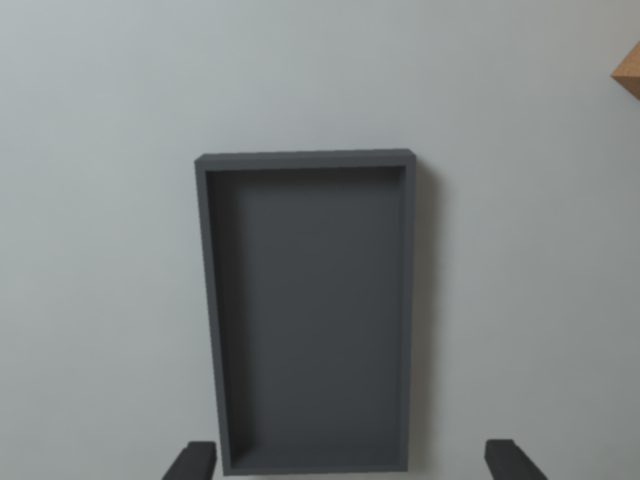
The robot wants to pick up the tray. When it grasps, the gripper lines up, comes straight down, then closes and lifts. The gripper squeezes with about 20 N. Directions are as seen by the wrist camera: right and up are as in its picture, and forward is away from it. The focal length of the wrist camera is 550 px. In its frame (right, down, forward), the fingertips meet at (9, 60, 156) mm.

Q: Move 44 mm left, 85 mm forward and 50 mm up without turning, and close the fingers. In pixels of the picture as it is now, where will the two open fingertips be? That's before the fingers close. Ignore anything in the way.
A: (152, 261) and (325, 261)

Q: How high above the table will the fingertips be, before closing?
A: 7 mm

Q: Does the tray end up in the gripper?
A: Yes.

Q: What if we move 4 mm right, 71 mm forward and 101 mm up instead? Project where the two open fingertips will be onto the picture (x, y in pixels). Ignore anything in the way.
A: (258, 139) and (442, 138)

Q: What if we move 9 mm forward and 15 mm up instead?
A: (222, 387) and (475, 386)

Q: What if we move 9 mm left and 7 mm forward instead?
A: (192, 441) and (447, 439)

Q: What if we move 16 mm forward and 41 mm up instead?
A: (226, 298) and (468, 297)
